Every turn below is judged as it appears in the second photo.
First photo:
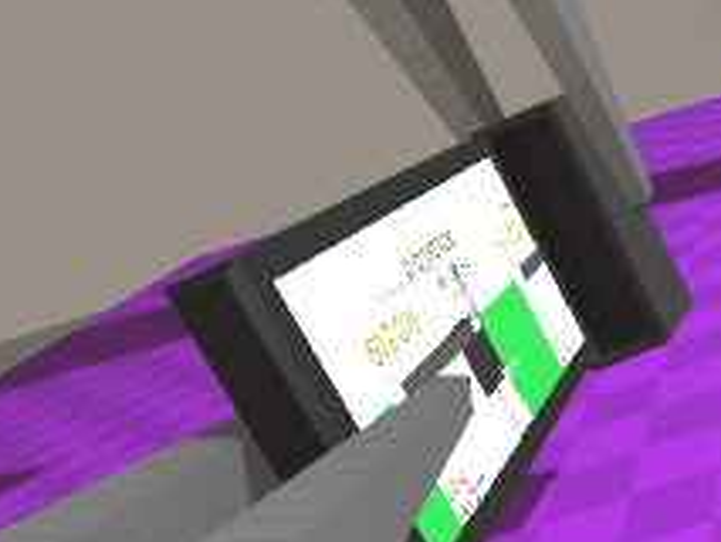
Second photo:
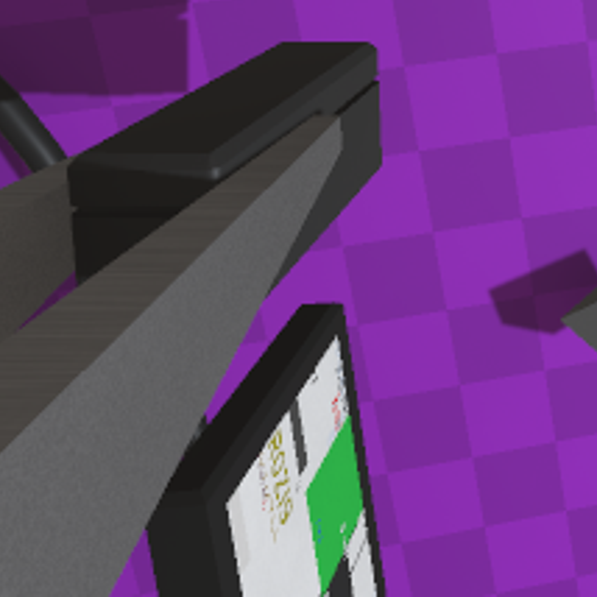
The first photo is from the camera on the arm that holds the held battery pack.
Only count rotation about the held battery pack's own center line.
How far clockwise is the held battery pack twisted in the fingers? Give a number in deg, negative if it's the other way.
23

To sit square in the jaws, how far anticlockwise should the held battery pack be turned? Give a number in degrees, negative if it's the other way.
23
